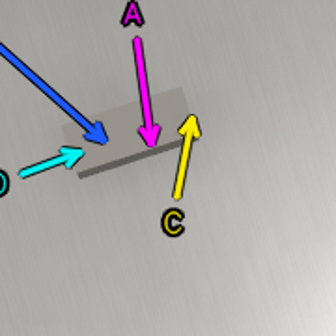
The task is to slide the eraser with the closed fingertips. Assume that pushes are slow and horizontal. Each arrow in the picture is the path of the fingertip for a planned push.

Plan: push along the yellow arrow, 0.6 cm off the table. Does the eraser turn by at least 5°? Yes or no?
Yes
